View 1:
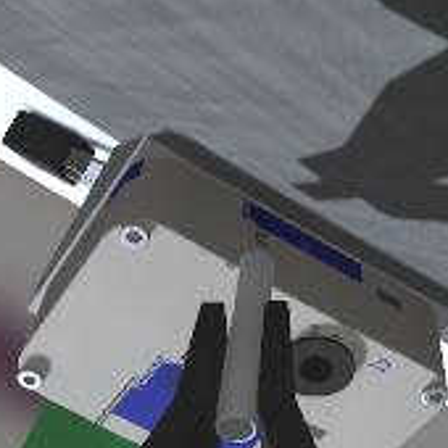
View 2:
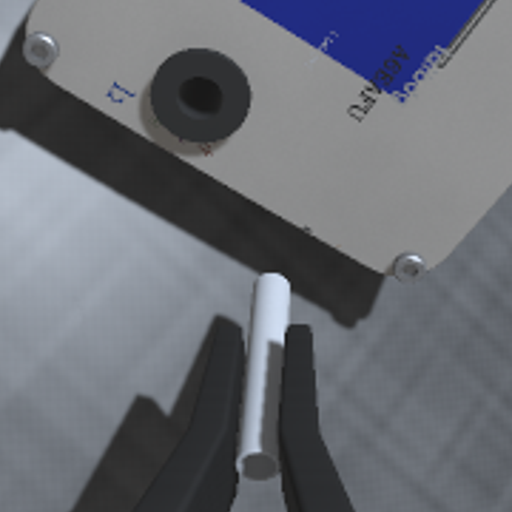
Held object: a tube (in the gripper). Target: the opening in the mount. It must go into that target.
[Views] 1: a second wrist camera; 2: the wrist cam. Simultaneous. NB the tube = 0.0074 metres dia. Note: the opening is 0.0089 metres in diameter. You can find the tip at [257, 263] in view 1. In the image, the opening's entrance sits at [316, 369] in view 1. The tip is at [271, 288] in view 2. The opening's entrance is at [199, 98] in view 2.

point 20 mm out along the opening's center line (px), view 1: [315, 428]
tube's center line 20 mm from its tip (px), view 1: [249, 323]
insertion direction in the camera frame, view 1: [0.07, -0.40, 0.91]
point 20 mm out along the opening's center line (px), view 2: [185, 149]
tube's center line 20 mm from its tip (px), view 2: [266, 352]
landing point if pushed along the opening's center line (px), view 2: [273, 265]
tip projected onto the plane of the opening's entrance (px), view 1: [259, 242]
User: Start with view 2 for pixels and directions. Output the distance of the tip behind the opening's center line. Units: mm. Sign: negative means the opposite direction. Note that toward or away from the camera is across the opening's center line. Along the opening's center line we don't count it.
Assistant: +34.8
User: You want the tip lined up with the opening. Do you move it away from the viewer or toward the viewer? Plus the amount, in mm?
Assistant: 34.8 mm toward
